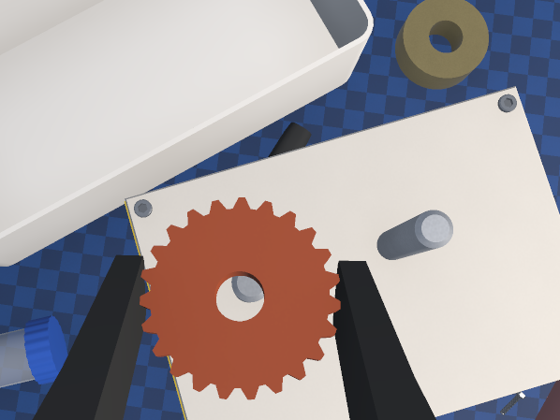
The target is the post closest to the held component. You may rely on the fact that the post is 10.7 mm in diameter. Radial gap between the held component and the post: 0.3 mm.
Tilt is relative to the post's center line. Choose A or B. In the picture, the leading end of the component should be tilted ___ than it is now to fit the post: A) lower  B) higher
B
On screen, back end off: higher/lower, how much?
Higher, 5.4°
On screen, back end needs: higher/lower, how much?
Lower, 5.4°
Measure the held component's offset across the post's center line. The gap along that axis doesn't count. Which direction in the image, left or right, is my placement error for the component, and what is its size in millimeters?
Left, 3 mm
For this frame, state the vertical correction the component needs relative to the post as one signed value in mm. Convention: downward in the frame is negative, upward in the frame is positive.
+5 mm
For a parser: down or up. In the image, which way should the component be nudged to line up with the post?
up
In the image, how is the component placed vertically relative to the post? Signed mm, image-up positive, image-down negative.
-5 mm
